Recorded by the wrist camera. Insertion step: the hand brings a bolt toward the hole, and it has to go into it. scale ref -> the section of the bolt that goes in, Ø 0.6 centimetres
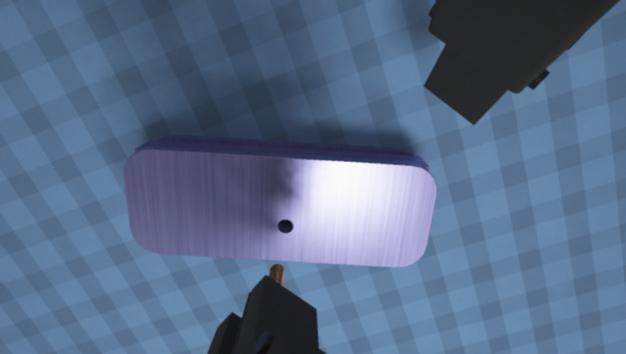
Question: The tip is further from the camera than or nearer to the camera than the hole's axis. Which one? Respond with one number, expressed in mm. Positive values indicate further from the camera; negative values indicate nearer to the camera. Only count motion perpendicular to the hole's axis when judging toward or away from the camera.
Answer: 8.0
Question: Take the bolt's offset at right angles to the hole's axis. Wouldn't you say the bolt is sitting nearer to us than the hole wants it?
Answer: No
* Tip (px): (277, 269)
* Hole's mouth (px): (285, 226)
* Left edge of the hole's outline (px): (277, 225)
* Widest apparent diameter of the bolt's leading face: 14 px
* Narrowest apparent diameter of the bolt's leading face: 12 px
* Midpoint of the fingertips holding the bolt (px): (266, 319)
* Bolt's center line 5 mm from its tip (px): (276, 277)
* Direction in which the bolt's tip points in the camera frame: [0.01, -0.34, 0.94]
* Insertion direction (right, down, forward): [0.01, -0.34, 0.94]
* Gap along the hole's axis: 23.2 mm
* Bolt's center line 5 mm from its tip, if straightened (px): (276, 277)
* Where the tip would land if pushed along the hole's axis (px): (282, 241)
